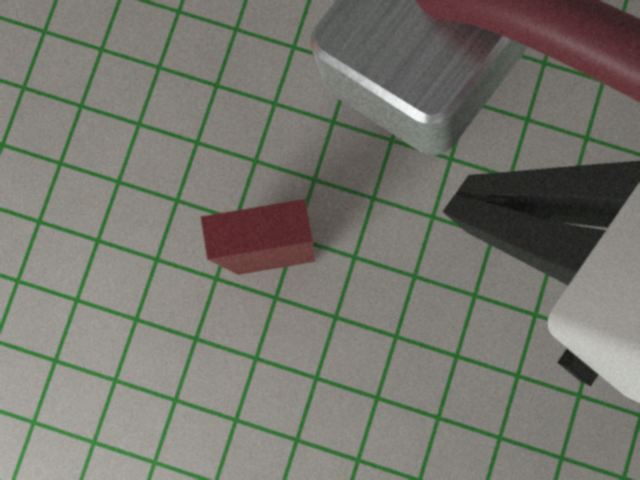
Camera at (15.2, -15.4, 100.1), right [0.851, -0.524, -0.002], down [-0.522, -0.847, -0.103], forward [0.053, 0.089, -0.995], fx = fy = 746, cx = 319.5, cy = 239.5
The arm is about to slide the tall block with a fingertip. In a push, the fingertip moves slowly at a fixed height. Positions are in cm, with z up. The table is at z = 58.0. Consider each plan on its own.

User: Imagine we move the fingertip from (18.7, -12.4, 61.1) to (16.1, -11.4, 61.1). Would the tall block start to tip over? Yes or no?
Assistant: No

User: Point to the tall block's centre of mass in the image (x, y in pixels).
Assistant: (266, 242)

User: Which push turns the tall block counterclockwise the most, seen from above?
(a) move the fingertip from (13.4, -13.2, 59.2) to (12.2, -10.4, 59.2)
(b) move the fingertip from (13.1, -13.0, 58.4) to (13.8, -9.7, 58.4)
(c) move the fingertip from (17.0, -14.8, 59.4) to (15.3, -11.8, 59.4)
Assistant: (c)
